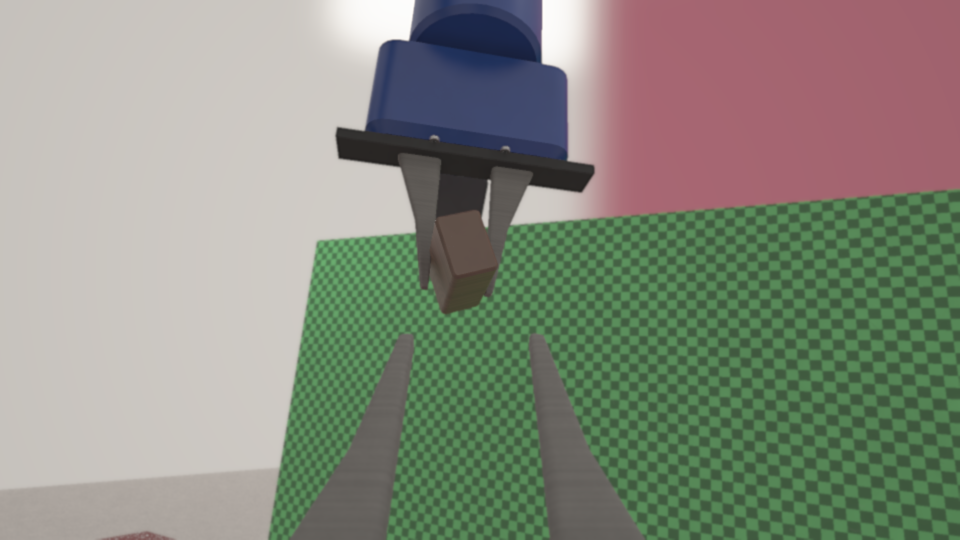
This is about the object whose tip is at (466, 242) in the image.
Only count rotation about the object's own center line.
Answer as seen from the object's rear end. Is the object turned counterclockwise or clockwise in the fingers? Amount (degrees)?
Clockwise, 21 degrees
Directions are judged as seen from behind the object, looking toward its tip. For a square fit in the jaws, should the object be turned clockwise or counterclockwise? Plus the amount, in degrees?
Counterclockwise, 21 degrees
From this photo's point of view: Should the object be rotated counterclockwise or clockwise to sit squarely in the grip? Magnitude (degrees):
Clockwise, 21 degrees
